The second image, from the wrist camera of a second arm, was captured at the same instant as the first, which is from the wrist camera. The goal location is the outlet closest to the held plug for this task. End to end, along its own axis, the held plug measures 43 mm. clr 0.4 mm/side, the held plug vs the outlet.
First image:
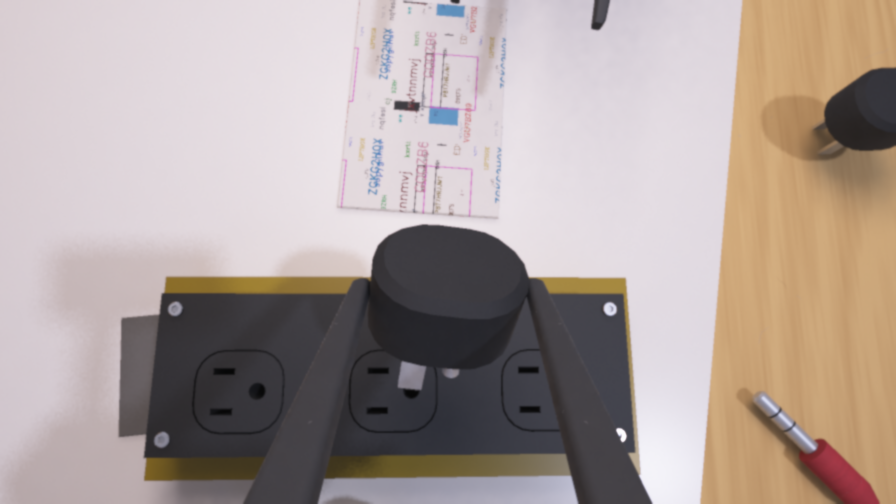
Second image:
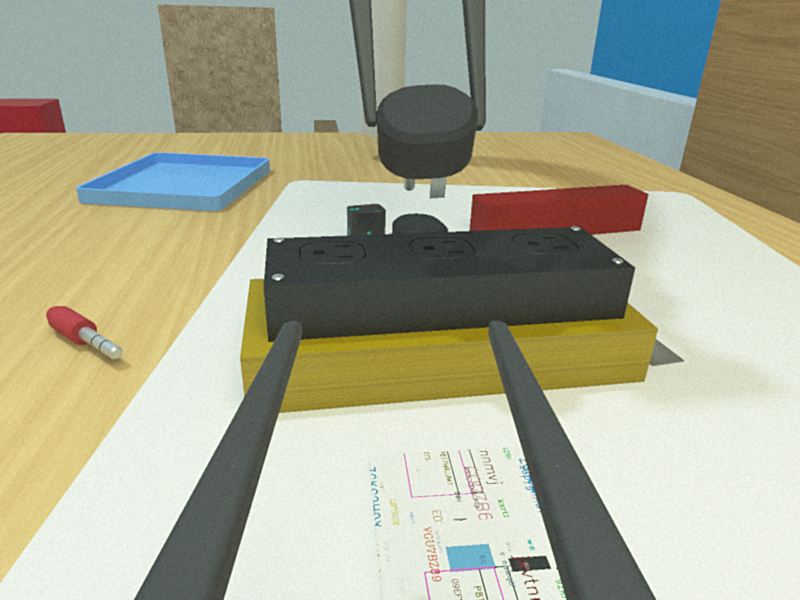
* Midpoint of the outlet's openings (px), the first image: (393, 390)
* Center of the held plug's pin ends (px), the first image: (429, 369)
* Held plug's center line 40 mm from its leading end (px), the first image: (451, 268)
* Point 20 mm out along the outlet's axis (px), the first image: (389, 391)
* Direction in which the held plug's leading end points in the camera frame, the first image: [-0.15, 0.72, 0.68]
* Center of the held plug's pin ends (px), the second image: (423, 186)
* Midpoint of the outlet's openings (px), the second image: (441, 247)
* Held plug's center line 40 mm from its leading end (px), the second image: (427, 113)
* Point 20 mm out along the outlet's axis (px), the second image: (444, 205)
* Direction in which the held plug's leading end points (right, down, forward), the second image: [0.00, 0.49, 0.87]
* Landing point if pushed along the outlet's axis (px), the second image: (420, 253)
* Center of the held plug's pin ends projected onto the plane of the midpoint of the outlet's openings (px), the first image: (428, 371)

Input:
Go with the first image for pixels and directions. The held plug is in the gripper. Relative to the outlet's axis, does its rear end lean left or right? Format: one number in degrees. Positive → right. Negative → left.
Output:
7

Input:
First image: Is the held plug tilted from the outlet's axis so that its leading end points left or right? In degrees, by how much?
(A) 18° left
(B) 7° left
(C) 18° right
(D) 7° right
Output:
B

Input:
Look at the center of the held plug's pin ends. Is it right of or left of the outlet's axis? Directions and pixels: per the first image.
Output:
Right

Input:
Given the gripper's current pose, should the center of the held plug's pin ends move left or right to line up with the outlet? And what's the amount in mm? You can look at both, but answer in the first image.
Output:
Left, 11.4 mm

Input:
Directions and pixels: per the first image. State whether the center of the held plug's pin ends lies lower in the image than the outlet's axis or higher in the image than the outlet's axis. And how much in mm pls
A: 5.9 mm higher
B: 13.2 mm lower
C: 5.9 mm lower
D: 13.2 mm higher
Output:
A

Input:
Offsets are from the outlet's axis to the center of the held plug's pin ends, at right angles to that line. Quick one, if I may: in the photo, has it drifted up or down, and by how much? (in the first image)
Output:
Up, 5.9 mm

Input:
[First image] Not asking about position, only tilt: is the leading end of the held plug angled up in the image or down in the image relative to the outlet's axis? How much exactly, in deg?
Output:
Down, 33°

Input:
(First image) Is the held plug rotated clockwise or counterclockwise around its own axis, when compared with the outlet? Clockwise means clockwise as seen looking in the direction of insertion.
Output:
Clockwise

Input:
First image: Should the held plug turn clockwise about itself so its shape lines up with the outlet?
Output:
No
